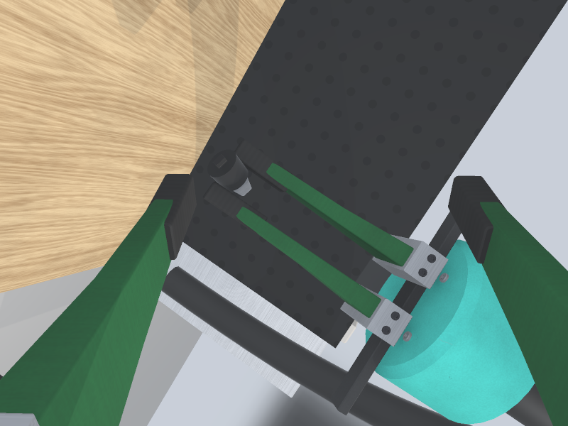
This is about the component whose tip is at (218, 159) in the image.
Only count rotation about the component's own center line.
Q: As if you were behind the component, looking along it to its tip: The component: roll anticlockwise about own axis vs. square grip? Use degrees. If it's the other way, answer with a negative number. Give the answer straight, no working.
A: 13
